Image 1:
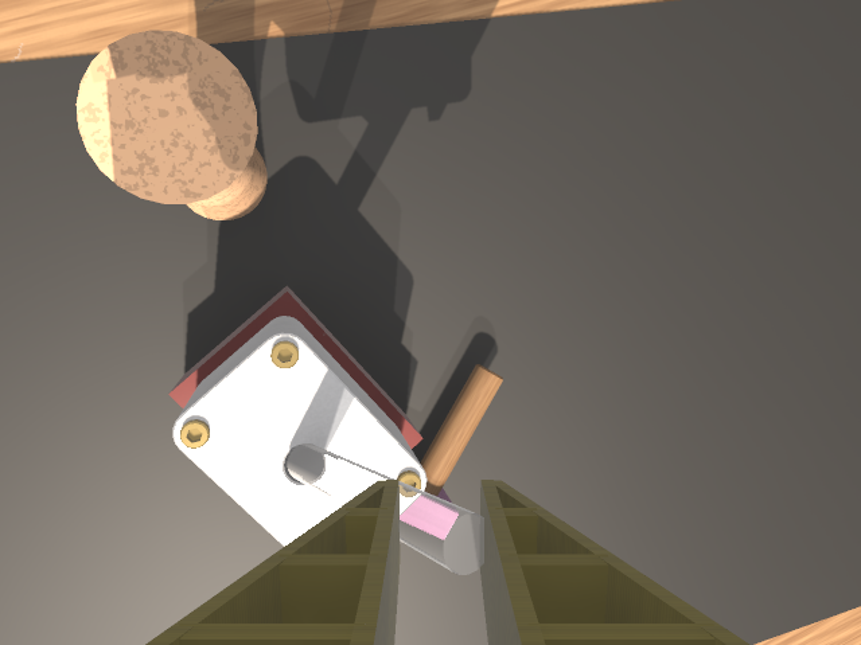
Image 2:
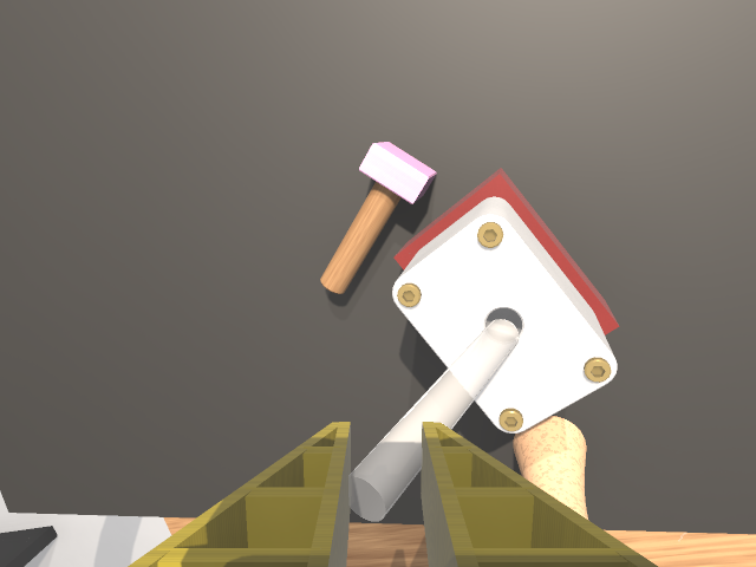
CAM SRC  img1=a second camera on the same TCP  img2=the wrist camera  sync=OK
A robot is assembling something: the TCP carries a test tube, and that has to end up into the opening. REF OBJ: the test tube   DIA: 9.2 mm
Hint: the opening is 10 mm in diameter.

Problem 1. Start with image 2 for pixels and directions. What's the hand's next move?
Tilt the test tube's tail end 20° to the right and 6° toward the viewer, pivoting on its leading end. Move the test tube 1.6 mm toward the viewer. Then slide it straight in.
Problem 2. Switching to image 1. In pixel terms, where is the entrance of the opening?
[304, 464]
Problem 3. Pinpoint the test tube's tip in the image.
[303, 461]
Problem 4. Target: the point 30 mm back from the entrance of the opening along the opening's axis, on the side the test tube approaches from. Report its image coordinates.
[308, 516]
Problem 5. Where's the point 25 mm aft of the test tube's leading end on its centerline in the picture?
[346, 482]
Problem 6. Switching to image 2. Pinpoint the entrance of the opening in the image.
[503, 325]
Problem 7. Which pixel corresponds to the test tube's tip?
[504, 333]
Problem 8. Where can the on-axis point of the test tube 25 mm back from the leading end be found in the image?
[466, 377]
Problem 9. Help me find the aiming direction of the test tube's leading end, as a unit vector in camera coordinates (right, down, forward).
[0.54, -0.35, 0.77]
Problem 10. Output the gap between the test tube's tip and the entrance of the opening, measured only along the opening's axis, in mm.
1.6
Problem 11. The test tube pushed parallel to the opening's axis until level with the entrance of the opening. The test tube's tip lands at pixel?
[504, 330]
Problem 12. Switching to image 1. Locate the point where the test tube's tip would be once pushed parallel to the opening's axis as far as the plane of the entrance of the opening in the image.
[303, 458]
